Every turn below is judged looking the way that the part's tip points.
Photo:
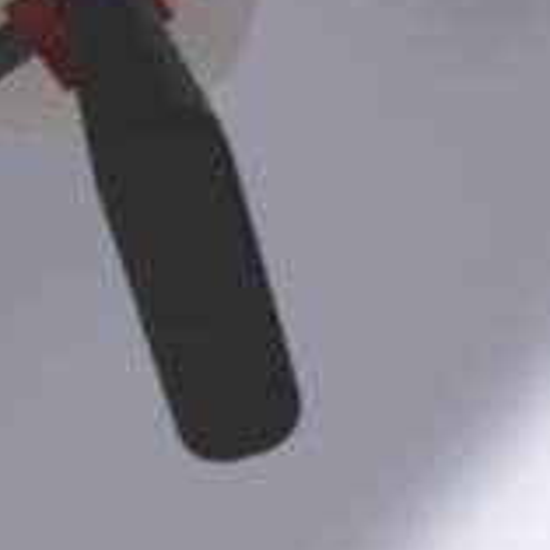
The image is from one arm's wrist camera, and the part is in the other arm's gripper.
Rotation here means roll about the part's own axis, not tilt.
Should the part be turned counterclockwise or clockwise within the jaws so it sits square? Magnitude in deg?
18 degrees clockwise
